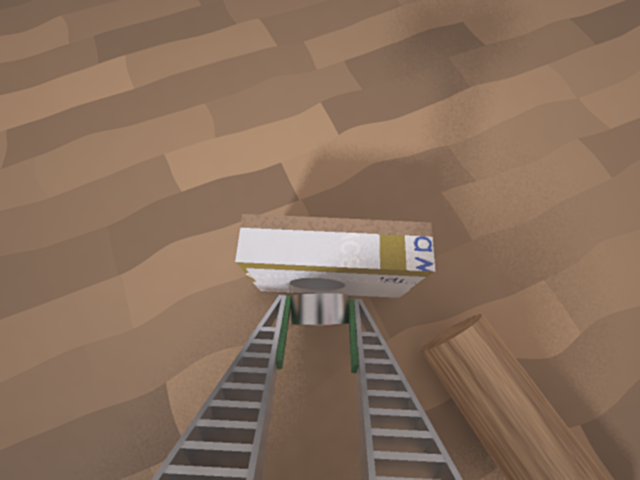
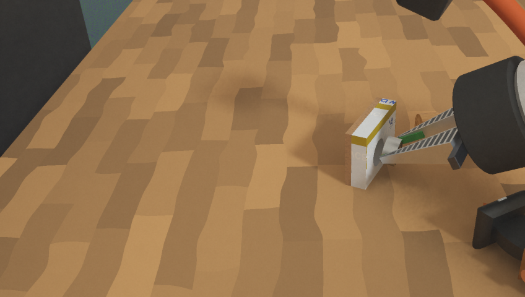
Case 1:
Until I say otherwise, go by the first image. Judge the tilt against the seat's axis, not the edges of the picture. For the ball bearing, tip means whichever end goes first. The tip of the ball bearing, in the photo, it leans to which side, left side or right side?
left
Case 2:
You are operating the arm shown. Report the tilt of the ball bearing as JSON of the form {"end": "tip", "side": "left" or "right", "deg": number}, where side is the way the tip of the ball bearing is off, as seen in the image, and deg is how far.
{"end": "tip", "side": "left", "deg": 4}
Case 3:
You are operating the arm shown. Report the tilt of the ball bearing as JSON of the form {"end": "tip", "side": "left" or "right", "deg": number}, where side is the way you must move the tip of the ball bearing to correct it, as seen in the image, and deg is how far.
{"end": "tip", "side": "right", "deg": 4}
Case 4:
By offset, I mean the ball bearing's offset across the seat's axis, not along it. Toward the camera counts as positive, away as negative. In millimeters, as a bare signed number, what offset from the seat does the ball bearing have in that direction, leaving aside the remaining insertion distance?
3.9
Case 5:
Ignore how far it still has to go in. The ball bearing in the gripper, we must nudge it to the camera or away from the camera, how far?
Away from the camera, 3.9 mm.
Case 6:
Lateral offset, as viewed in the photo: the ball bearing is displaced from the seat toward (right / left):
Right
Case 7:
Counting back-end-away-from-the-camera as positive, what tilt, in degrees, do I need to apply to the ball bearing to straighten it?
-8 degrees
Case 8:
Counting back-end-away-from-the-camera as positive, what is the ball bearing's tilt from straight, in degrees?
8 degrees
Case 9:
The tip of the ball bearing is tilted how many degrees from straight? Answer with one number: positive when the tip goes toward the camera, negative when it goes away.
+8°
